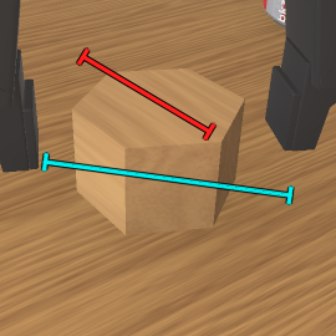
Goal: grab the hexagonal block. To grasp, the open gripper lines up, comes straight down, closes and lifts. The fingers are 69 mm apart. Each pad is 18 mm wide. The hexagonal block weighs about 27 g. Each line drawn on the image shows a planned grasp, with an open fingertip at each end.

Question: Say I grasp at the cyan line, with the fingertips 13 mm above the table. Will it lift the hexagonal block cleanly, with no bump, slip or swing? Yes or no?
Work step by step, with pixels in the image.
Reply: Open fingertips: (45, 161) and (289, 195)
Way in: clear.
The fingers overlap it by 16 mm from their tips.
Width at the pads: 43 mm
Once gripped, the pads press on it head-on.
Weight: about 27 g
Center of mass: (158, 146), 13 mm horizontally from the middle of where it's gripped
The pads can hold that.
Answer: Yes
